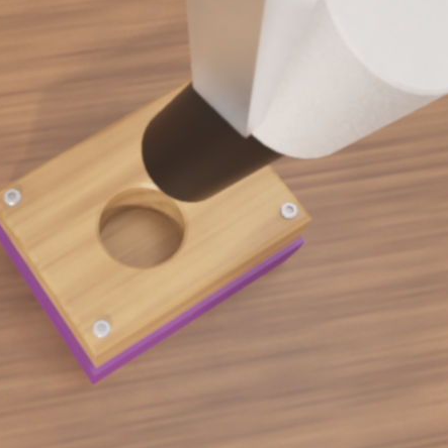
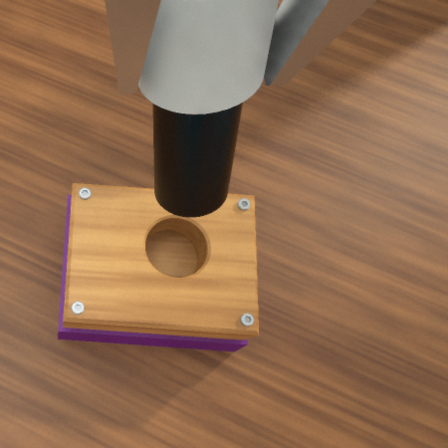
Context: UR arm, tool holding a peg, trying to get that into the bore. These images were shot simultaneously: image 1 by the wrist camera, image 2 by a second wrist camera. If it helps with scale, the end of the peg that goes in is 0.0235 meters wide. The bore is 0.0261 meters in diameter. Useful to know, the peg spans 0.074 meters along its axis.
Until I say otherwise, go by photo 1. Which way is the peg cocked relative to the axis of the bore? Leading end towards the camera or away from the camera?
Away

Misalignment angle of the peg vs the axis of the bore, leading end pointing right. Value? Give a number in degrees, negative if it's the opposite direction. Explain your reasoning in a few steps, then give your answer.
Leading end at (182, 157)
50 mm back along its center line: (310, 63)
If it were straight, that would be at (216, 13)
The difference has a component of 103.2 px right
At about 5.83 px/mm, that's 103.2 / 5.83 = 17.7 mm
Its back end leans asin(17.7 / 50) = 21° that way, so its leading end points left
=> -21

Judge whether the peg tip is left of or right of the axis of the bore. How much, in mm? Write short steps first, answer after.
Leading end at (182, 157), bore at (142, 225)
Gap along the axis ≈ 42.6 mm
Pushed straight in, it lands at (166, 227)
Its miss has a component of 24.5 px right
Scale that way ≈ 3.34 px/mm
Offset = 24.5 / 3.34 = 7.3 mm
=> Right, 7.3 mm

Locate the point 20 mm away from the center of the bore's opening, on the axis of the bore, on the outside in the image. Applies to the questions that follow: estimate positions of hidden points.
(146, 195)

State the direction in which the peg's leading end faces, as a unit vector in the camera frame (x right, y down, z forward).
[-0.34, 0.10, 0.94]

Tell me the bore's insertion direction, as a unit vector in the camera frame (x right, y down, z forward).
[-0.01, 0.26, 0.97]

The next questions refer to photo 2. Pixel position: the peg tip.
(190, 193)

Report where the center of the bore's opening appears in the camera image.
(177, 246)

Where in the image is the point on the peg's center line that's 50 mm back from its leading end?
(200, 59)

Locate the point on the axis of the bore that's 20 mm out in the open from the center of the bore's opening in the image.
(189, 230)

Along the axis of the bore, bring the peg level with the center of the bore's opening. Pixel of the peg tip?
(163, 235)
